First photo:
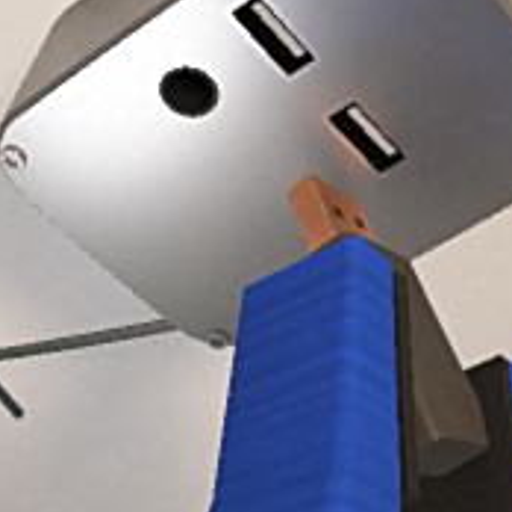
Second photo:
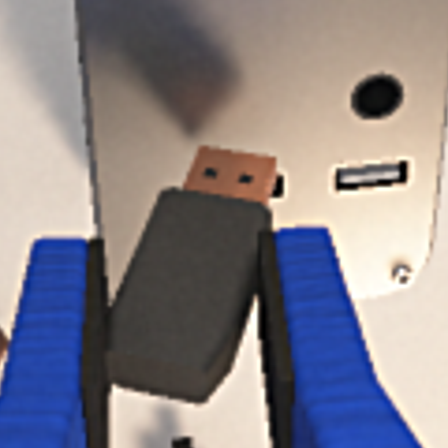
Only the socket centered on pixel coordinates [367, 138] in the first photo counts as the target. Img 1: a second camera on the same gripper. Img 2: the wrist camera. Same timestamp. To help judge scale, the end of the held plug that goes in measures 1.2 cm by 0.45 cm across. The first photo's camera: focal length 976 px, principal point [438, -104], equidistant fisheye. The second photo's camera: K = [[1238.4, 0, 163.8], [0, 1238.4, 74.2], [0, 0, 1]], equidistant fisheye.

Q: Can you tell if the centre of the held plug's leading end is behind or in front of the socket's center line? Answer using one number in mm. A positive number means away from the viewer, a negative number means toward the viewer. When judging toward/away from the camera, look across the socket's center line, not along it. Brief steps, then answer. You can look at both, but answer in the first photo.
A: The first photo: tip at [323, 195], socket at [367, 138]
The second photo: tip at [238, 160], socket at [244, 189]
Let g be the gap along the axis, d the offset away from the first photo's camera, and s the offset to the right in the first photo
s ≈ -6.0 mm
In the first photo it looks 8.0 mm out along the axis: 0.59 g + 0.8 d + 0.03 s = 8.0
In the second photo it looks -4.4 mm out along the axis: 0.63 g - 0.6 d + 0.5 s = -4.4
Solving: g = 4.4 mm, d = 7.0 mm
=> +7.0
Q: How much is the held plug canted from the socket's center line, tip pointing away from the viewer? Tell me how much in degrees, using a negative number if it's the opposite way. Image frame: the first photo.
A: -14
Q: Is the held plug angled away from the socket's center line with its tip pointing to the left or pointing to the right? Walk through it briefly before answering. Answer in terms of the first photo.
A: Tip at [323, 195]
30 mm back along its center line: [403, 378]
If it were straight, that would be at [316, 357]
The difference has a component of 87.5 px to the right
At about 8.42 px/mm, that's 87.5 / 8.42 = 10.4 mm
Its back end leans asin(10.4 / 30) = 20° that way, so its tip points to the left
=> left
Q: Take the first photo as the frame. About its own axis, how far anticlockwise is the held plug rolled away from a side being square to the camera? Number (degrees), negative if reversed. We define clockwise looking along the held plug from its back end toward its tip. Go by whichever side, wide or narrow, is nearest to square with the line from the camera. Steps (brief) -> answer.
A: Across its tip, its midline runs from [311, 204] to [335, 186]
Square to the camera, that would run from [308, 201] to [338, 189]
So it's rolled about 25° anticlockwise
=> +25
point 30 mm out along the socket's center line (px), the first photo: [369, 290]
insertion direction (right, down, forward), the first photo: [-0.07, -0.38, 0.92]
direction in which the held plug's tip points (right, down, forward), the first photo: [-0.39, -0.57, 0.72]
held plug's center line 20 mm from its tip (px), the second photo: [202, 257]
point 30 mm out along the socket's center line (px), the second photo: [279, 320]
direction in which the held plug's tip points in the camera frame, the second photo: [0.29, -0.62, 0.72]
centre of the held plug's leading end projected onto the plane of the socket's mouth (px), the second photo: [234, 143]
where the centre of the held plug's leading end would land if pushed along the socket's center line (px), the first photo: [324, 175]
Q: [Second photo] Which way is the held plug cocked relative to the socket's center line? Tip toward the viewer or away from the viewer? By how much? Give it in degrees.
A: 3° toward
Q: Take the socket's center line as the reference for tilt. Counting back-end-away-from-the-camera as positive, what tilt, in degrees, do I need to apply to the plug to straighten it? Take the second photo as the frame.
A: -3 degrees
